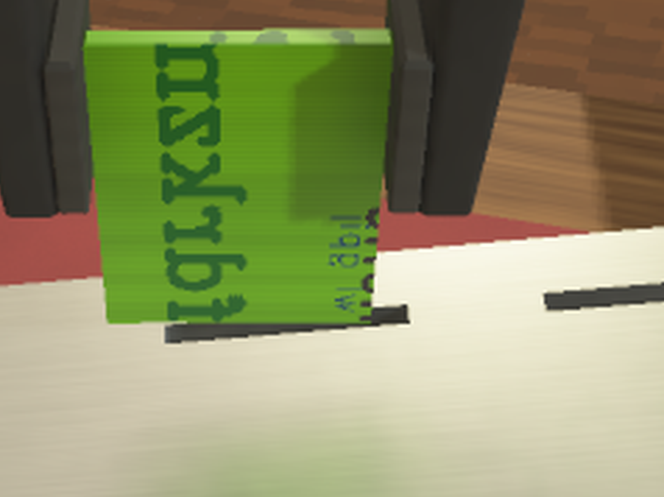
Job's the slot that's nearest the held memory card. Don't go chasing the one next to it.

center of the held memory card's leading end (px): [238, 315]
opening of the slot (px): [285, 324]
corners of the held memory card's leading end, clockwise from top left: [108, 307], [368, 306], [370, 323], [107, 324]
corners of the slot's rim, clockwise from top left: [165, 325], [407, 304], [409, 323], [164, 344]
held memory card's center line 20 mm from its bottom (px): [238, 152]
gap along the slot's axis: 9 mm
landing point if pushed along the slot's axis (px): [252, 379]
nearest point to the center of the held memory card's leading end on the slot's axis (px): [274, 260]
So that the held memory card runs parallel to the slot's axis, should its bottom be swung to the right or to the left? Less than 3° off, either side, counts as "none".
right
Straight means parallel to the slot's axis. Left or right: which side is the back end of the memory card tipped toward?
Right
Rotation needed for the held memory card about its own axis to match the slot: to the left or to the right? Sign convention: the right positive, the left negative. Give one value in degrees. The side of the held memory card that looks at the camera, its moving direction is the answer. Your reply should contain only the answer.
-0.8
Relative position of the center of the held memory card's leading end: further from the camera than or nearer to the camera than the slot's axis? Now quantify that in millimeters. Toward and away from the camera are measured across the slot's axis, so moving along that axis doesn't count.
6 mm nearer
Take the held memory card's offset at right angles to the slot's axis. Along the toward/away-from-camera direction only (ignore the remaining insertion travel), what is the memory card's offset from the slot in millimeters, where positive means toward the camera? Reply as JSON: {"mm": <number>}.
{"mm": 6}
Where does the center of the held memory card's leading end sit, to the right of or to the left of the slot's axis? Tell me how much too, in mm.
4 mm left
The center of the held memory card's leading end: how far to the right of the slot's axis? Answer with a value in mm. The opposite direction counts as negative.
-4
